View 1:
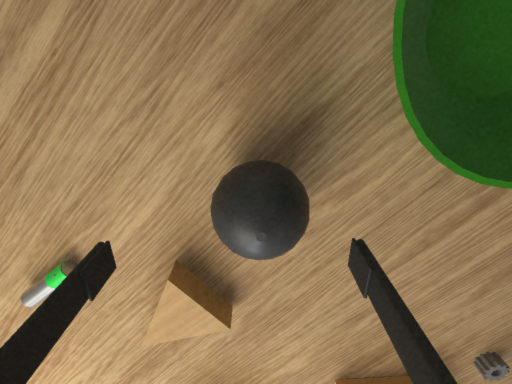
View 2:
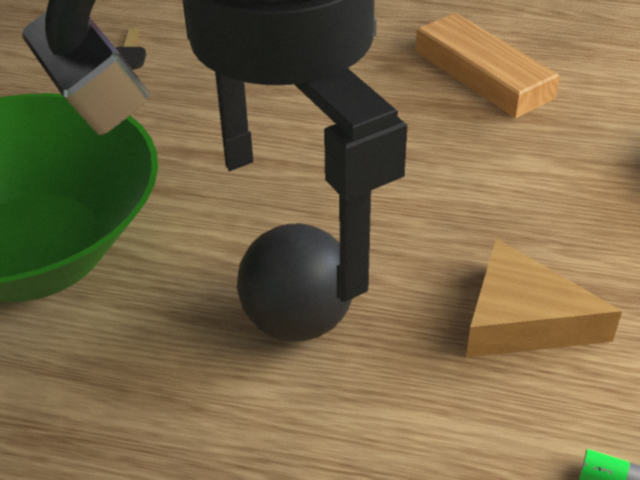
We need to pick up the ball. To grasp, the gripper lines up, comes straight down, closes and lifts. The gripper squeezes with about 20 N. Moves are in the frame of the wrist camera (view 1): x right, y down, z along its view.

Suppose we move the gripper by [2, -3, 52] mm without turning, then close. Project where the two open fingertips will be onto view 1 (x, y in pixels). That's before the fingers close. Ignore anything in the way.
[163, 228] and [322, 227]

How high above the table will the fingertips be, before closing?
32 mm

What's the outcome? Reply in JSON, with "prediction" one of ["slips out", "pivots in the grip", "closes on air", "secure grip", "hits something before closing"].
{"prediction": "secure grip"}

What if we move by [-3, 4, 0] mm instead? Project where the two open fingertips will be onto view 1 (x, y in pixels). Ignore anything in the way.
[106, 263] and [342, 260]

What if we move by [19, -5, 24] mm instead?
[177, 232] and [371, 230]

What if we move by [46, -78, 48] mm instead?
[235, 102] and [399, 100]
